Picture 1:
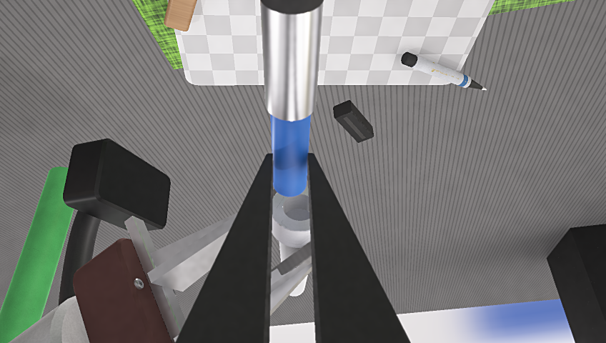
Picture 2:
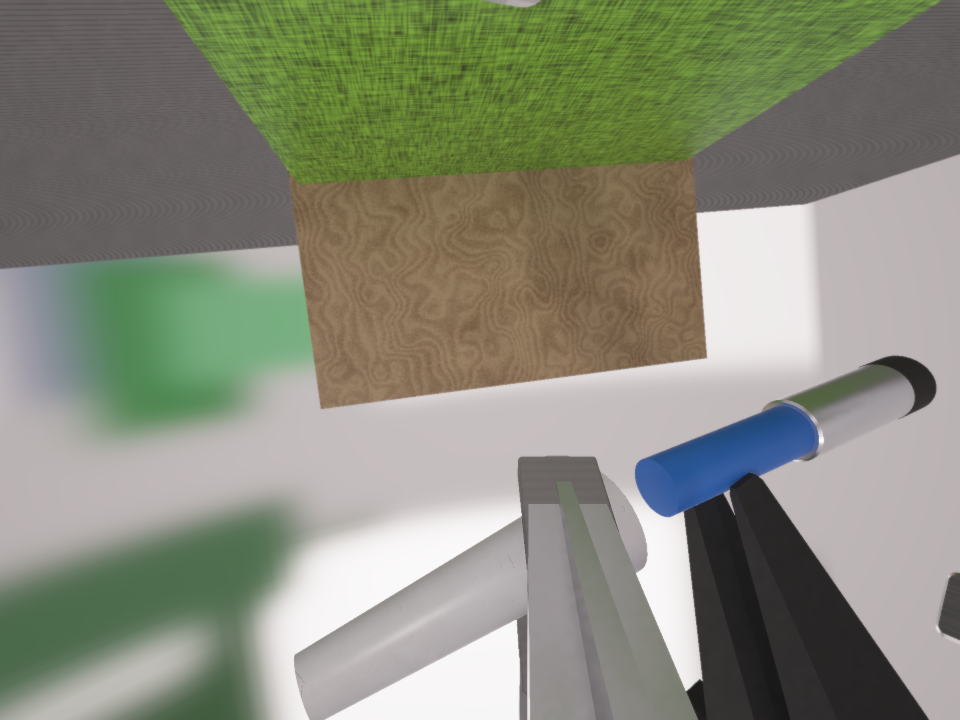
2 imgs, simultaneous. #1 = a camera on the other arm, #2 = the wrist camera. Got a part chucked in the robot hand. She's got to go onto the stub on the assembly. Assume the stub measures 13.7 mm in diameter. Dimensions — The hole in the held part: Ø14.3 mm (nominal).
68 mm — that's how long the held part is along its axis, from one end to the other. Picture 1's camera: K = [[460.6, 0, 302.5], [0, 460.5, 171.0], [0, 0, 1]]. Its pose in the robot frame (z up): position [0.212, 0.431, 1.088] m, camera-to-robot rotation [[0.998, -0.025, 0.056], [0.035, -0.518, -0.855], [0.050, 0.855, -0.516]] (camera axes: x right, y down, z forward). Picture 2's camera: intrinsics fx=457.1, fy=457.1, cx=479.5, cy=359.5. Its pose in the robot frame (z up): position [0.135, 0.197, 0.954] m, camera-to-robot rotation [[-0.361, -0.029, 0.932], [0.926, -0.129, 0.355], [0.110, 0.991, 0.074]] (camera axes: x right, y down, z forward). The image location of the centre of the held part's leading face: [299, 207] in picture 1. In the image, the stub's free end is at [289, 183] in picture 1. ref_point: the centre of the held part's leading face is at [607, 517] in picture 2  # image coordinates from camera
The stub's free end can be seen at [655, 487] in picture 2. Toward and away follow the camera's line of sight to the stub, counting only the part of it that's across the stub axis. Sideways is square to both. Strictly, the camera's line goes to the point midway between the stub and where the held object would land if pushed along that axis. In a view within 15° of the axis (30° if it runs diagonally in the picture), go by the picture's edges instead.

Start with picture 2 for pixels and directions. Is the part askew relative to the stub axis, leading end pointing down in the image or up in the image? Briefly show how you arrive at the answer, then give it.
Leading end at [607, 517]
50 mm back along its center line: [403, 632]
If it were straight, that would be at [395, 609]
The difference has a component of 25.1 px down in the image
At about 5.79 px/mm, that's 25.1 / 5.79 = 4.3 mm
Its tail end leans asin(4.3 / 50) = 5° that way, so its leading end points up in the image
Answer: up
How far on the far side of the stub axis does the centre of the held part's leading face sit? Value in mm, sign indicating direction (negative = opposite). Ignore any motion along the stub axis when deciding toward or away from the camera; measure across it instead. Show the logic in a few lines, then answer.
Picture 2: leading end at [607, 517], stub at [655, 487]
Picture 1: leading end at [299, 207], stub at [289, 183]
Let g be the gap along the axis, d the offset away from picture 2's camera, and s the offset downward in picture 2
s ≈ 1.7 mm
In picture 2 it looks 12.7 mm out along the axis: 0.82 g + 0.57 d = 12.7
In picture 1 it looks 4.3 mm across the axis (right is positive): 0.88 d - 0.48 s = 4.3
Solving: g = 11.4 mm, d = 5.8 mm
Answer: 5.8
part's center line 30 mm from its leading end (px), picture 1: [296, 246]
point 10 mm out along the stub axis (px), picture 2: [620, 502]
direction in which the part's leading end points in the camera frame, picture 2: [0.88, -0.32, 0.36]
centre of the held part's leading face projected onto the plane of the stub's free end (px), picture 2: [646, 500]
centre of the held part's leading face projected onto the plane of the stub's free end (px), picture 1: [300, 191]
